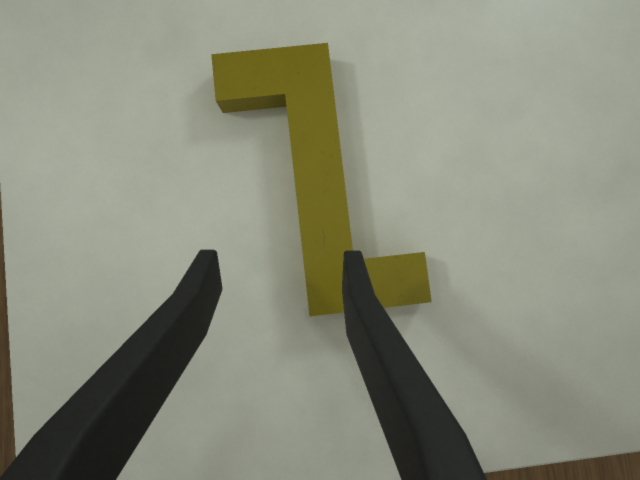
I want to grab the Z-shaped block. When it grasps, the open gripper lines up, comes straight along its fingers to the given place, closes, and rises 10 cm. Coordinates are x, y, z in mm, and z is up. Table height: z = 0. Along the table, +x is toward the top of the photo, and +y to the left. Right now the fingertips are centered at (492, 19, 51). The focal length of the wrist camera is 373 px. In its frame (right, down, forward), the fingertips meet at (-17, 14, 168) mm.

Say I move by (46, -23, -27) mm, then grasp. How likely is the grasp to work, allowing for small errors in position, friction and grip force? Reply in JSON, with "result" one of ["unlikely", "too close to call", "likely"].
{"result": "too close to call"}
